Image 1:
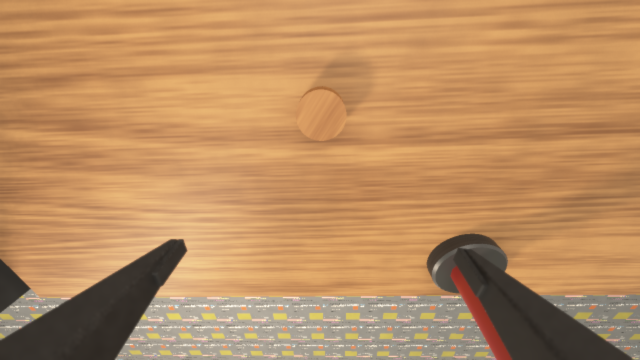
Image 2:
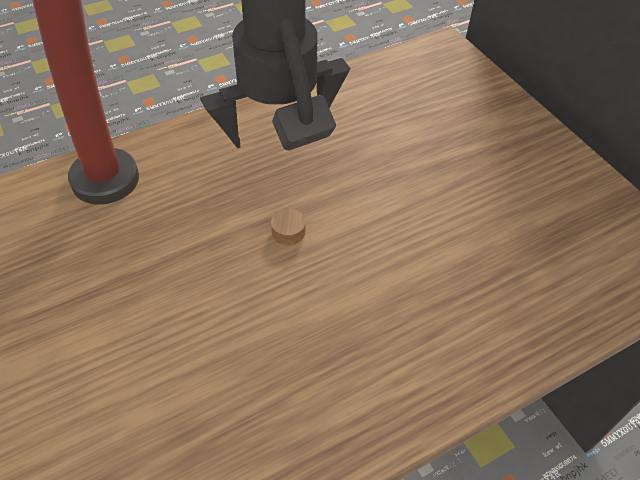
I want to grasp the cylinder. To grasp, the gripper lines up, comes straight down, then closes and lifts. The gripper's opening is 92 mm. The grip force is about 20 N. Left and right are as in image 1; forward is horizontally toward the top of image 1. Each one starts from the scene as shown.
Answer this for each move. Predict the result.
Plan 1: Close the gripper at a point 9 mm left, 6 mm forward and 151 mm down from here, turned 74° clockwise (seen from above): It's held firmly, and lifts cleanly.
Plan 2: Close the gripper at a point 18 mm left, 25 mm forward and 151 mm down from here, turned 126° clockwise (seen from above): It slips out as the fingers close.
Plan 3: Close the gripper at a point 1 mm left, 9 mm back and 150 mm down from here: It slips out as the fingers close.
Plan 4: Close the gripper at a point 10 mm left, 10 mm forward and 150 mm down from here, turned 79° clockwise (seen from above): It's held firmly, and lifts cleanly.
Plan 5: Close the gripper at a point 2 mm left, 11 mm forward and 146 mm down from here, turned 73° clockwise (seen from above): It's held firmly, and lifts cleanly.
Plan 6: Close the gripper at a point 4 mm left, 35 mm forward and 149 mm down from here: A finger catches its edge, and pushes it aside.
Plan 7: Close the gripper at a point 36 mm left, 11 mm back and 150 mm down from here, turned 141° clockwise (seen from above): A finger hits the cylinder on the way in.
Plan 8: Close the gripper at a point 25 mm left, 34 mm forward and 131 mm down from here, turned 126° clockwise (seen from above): The fingers miss it, and close on air.
